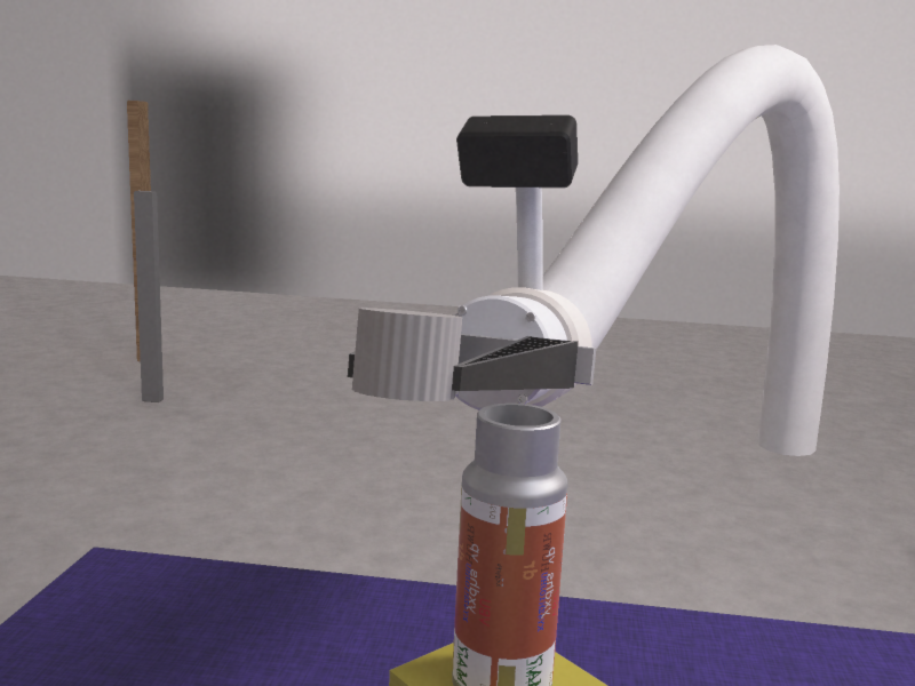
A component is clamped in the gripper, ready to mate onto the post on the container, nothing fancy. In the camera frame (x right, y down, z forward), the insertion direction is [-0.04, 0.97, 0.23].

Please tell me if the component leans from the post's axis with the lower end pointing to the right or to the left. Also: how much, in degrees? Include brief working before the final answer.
Lower end at [403, 393]
20 mm back along its center line: [408, 335]
If it were straight, that would be at [405, 336]
The difference has a component of 2.5 px to the right
At about 2.92 px/mm, that's 2.5 / 2.92 = 0.9 mm
Its top leans asin(0.9 / 20) = 3° that way, so its lower end points to the left
=> 3° left

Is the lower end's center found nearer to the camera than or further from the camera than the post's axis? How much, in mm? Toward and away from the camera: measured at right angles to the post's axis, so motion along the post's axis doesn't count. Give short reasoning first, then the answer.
Lower end at [403, 393], post at [518, 415]
Gap along the axis ≈ 10.5 mm
Pushed straight on, it lands at [402, 422]
Its miss has a component of 12.7 px nearer to the camera
Scale that way ≈ 0.87 px/mm
Offset = 12.7 / 0.87 = 14.6 mm
=> 14.6 mm nearer

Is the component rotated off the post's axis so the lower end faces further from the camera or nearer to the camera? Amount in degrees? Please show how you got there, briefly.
Lower end at [403, 393]
20 mm back along its center line: [408, 335]
If it were straight, that would be at [405, 336]
The difference has a component of 2.2 px further from the camera
At about 0.67 px/mm, that's 2.2 / 0.67 = 3.3 mm
Its top leans asin(3.3 / 20) = 9° that way, so its lower end points nearer to the camera
=> 9° nearer
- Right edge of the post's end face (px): [559, 417]
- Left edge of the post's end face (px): [478, 413]
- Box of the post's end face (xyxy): [478, 403, 559, 428]
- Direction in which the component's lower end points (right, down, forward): [-0.09, 0.99, 0.06]
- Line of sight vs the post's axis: 72°
